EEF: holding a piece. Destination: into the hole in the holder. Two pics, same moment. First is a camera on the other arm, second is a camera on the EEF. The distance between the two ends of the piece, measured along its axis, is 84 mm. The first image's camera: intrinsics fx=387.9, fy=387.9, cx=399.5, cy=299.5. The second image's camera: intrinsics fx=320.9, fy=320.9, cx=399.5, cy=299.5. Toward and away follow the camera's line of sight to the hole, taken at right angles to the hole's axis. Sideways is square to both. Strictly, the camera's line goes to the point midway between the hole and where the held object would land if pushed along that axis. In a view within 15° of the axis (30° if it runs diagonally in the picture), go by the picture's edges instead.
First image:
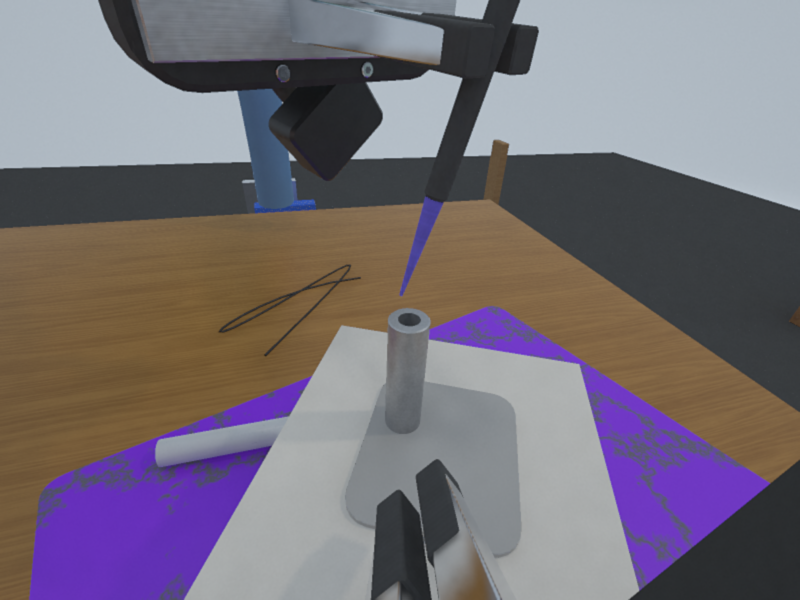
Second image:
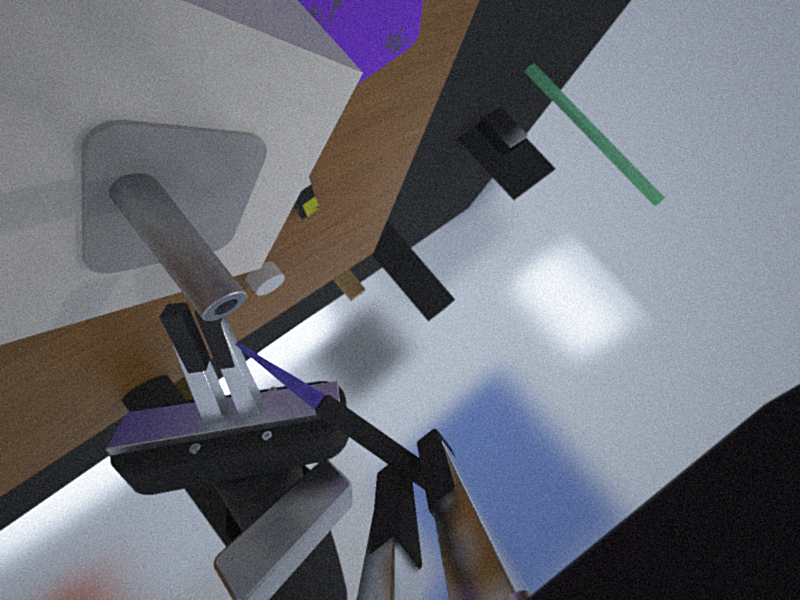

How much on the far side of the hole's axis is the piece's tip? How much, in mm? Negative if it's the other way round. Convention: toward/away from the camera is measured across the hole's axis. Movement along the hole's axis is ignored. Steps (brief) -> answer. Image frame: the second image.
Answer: The second image: tip at (236, 343), hole at (226, 307)
The first image: tip at (400, 295), hole at (409, 319)
Let g be the gap along the axis, d the offset away from the second image's camera, and s the offset to the right in the second image
s ≈ -3.8 mm
In the second image it looks 10.5 mm out along the axis: 0.93 g + 0.37 d + 0.01 s = 10.5
In the first image it looks 7.1 mm out along the axis: 0.81 g - 0.55 d + 0.2 s = 7.1
Solving: g = 10.7 mm, d = 1.5 mm
=> 1.5
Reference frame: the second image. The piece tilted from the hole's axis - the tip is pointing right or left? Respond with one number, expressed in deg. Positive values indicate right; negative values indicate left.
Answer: -16
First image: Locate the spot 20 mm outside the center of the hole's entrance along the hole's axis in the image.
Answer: (413, 264)
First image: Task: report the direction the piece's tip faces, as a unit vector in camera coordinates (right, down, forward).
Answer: [-0.30, 0.84, 0.45]
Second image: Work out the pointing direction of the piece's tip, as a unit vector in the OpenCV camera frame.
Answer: [-0.81, -0.58, -0.02]
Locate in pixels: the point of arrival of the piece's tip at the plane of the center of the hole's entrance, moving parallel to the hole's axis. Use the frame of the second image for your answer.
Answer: (215, 315)
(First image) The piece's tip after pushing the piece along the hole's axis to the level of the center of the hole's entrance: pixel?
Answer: (399, 323)
